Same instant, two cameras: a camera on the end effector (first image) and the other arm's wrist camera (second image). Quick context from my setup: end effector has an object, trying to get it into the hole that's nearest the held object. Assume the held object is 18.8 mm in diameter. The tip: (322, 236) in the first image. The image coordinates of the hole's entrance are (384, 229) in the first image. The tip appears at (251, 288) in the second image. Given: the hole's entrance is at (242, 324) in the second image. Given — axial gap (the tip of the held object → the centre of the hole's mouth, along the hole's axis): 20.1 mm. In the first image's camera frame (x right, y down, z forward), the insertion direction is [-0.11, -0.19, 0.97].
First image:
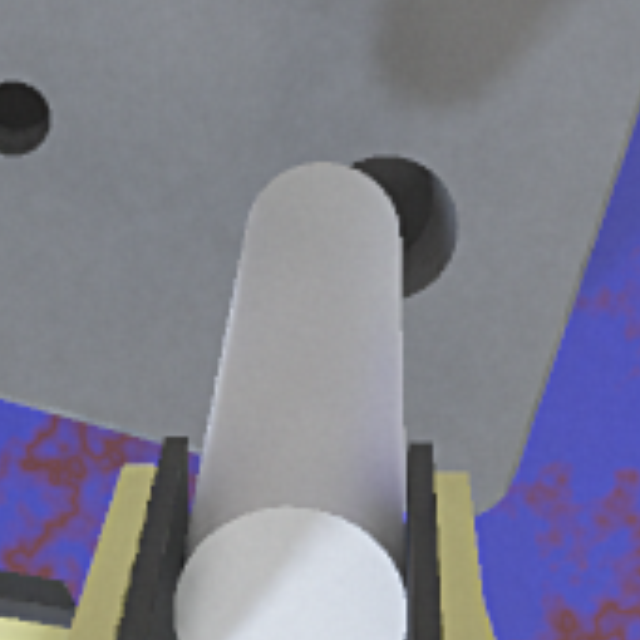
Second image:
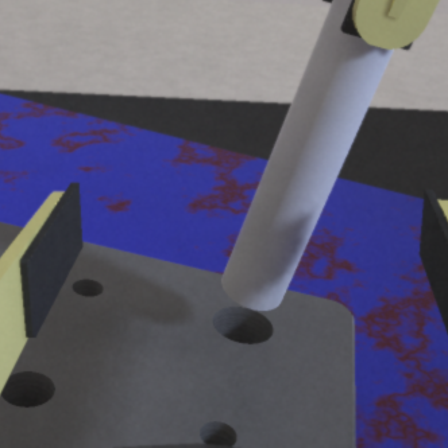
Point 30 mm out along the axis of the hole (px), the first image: (417, 277)
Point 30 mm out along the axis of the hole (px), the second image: (262, 241)
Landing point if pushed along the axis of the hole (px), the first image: (306, 206)
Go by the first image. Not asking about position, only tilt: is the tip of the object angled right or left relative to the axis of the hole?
Right
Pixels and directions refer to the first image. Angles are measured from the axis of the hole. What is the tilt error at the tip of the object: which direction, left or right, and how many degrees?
Right, 7.4°
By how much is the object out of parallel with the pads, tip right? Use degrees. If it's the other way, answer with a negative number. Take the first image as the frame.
0.0
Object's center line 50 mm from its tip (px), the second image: (311, 146)
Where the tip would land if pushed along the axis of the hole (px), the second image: (238, 344)
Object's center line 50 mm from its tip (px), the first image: (310, 383)
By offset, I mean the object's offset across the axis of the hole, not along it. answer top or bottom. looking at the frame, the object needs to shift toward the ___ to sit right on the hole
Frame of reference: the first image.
bottom
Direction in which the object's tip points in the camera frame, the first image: [0.02, -0.30, 0.95]
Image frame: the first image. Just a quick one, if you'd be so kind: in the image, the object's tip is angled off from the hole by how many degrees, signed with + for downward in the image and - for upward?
-6.0°
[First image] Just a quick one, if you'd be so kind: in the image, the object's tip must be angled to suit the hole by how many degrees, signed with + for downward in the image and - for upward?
+6.0°
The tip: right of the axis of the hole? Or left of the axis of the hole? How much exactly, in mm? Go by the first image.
Left, 10 mm
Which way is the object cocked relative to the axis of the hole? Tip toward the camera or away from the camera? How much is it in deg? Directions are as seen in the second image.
Away, 5.2°
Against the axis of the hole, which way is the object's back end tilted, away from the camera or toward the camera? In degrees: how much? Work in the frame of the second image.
Toward, 5.2°
